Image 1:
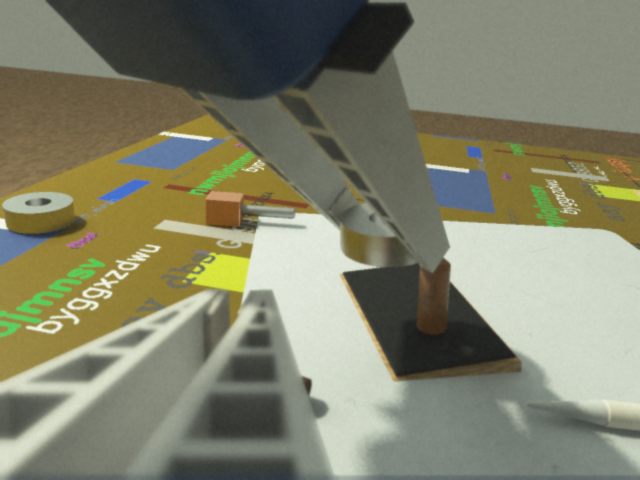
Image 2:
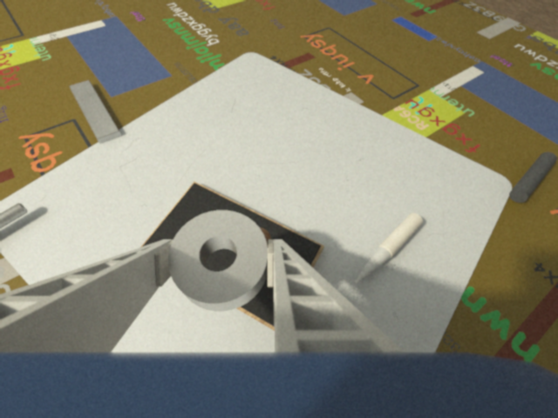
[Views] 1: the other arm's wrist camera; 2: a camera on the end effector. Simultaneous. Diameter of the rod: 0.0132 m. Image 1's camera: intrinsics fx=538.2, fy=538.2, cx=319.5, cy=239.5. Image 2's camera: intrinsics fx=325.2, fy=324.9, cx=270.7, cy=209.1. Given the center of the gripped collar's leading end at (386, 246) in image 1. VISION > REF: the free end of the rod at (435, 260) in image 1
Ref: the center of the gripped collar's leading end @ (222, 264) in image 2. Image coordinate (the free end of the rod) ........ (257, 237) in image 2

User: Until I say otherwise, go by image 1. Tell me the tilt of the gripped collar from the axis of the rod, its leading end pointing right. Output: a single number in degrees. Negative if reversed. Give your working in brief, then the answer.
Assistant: Leading end at (386, 246)
10 mm back along its center line: (386, 225)
If it were straight, that would be at (387, 225)
The difference has a component of 0.1 px left
At about 2.4 px/mm, that's 0.1 / 2.4 = 0.0 mm
Its tail end leans asin(0.0 / 10) = 0° that way
So: 0
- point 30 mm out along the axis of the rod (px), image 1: (440, 194)
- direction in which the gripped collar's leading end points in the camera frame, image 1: [0.04, 0.91, 0.41]
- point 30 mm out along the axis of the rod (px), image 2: (254, 206)
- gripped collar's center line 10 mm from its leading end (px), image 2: (219, 256)
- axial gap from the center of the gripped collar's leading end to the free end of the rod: 7.0 mm
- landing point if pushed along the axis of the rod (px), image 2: (224, 270)
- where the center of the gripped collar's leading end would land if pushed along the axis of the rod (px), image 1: (386, 261)
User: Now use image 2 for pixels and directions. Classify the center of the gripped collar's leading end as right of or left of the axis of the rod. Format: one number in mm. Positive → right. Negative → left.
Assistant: -17.7
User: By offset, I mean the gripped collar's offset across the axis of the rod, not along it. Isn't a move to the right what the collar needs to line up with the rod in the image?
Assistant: Yes
